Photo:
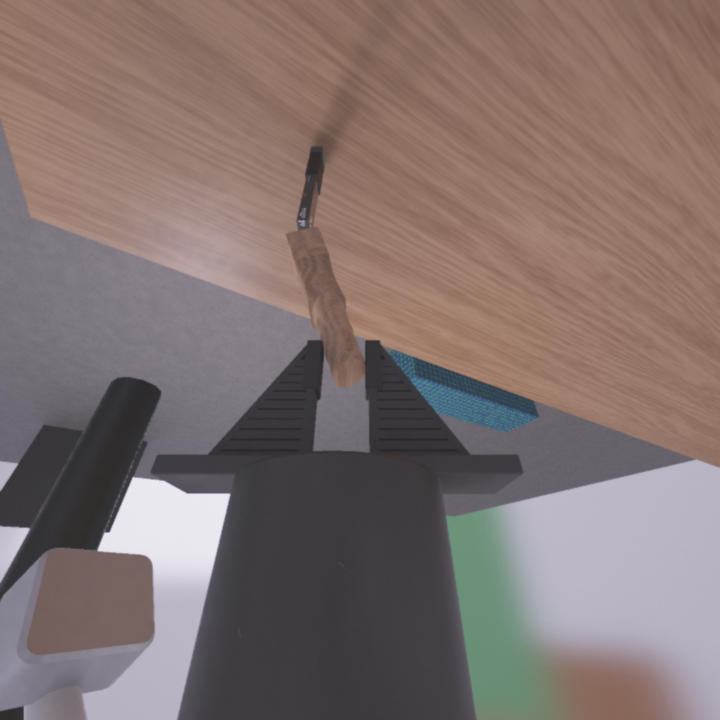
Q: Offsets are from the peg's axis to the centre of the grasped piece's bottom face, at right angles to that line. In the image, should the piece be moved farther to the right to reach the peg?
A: No

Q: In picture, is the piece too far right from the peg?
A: Yes

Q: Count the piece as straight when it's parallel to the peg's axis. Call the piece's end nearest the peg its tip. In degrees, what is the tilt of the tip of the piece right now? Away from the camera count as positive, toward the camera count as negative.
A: -4.2°

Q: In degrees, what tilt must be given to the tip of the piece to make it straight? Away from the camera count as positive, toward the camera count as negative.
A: +4.2°

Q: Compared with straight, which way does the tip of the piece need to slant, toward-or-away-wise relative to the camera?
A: Away from the camera

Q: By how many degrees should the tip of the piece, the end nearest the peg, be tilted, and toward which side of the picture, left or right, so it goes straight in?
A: 21.0° to the right

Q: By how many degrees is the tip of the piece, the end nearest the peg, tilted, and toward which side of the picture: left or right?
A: 21.0° to the left
